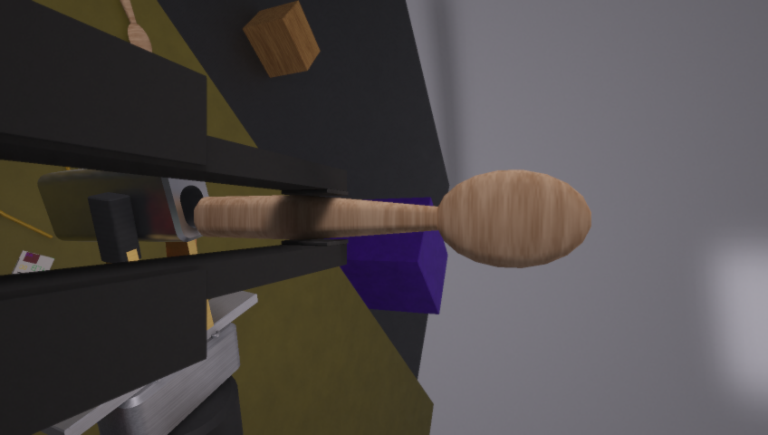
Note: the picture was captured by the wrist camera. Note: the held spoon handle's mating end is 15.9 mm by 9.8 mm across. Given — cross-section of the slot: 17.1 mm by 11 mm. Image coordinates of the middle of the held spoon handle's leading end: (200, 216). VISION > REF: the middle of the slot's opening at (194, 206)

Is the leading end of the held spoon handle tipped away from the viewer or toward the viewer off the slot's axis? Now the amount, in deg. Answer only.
away, 1 degree

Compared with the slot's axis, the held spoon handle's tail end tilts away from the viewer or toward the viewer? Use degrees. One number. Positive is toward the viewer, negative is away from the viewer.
1

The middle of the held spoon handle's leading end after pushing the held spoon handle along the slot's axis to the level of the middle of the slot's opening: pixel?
(199, 216)

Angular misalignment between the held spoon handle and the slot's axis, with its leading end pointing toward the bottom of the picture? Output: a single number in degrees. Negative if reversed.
-1

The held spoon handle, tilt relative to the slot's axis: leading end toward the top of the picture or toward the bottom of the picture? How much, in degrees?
up, 1 degree

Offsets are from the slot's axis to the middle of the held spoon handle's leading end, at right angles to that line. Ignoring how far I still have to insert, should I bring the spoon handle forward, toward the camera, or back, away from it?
I should bring it forward.

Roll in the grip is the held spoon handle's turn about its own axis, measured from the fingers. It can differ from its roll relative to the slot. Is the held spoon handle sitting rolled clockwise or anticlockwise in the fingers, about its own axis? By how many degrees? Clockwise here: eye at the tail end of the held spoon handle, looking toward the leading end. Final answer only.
anticlockwise, 1 degree

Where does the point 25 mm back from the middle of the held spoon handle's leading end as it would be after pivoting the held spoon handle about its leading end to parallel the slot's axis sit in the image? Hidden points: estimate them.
(249, 215)

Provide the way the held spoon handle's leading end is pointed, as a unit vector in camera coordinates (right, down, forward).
[-0.93, -0.01, 0.38]

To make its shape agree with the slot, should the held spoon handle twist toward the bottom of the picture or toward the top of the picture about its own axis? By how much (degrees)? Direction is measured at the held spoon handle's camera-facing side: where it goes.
down, 15 degrees

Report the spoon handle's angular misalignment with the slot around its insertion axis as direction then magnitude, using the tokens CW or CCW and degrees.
CW 15

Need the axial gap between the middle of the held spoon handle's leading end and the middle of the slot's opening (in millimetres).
0.3 mm

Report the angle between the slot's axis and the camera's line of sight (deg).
42 degrees
